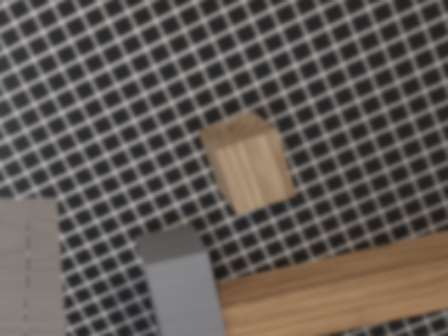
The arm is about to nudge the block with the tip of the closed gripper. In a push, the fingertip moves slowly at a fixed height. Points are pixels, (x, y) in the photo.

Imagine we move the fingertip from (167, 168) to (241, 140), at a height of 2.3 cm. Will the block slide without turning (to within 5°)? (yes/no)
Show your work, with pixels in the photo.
In the photo, it goes mostly right.
The center of mass is at (245, 161). Projected to the push's height, it's at (251, 168).
The push's line passes above the center of mass.
Pushing right, above the center of mass, turns it clockwise.
Answer: no
